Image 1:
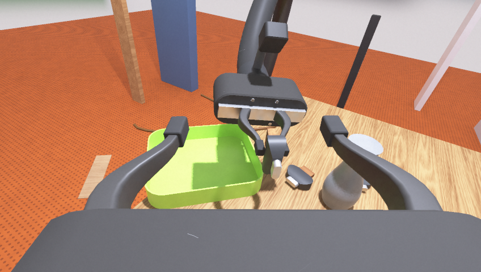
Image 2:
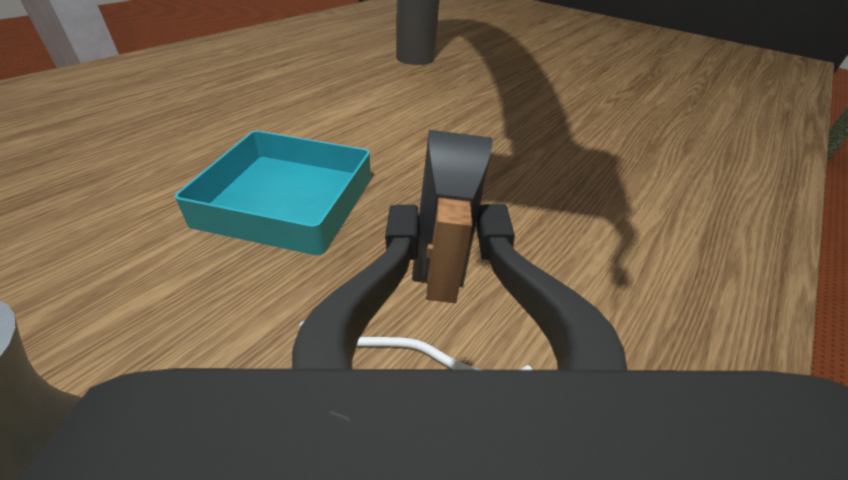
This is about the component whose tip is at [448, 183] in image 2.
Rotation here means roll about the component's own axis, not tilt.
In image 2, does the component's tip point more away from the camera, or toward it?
Away

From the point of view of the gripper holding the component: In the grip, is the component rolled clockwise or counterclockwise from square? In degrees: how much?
Clockwise, 7°

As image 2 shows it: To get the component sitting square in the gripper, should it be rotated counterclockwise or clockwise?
Counterclockwise

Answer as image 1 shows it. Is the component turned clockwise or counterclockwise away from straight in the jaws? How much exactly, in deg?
Counterclockwise, 7°
